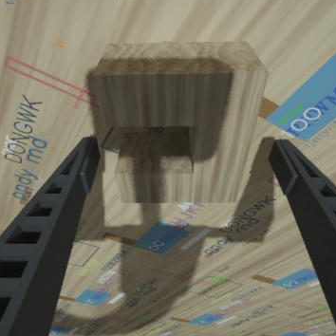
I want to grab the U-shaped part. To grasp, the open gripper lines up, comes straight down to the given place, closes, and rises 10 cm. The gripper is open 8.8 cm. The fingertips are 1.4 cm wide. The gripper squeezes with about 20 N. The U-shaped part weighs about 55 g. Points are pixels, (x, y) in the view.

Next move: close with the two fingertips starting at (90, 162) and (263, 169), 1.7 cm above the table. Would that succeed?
Yes.
